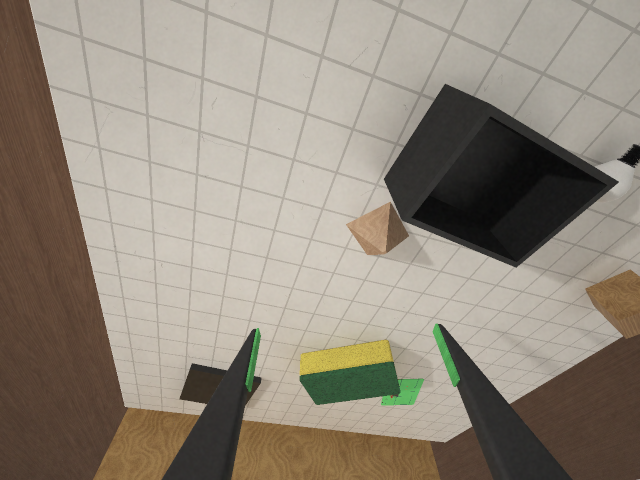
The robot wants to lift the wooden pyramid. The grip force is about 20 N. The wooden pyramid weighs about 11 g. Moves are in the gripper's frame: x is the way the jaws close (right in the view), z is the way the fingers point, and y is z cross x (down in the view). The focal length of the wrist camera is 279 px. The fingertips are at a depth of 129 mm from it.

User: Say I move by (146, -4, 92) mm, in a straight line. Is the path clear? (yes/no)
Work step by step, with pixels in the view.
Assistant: Path of the gripper's tip: (346, 329) to (540, 208)
Height above the table: 120 mm to 28 mm
After 120 mm, a finger hits the tray at (436, 234).
Answer: no

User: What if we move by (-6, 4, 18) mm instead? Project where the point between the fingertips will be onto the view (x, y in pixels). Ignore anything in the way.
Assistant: (331, 304)

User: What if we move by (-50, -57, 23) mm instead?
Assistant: (222, 198)

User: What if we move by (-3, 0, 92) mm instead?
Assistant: (330, 219)

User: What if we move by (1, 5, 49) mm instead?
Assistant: (341, 265)
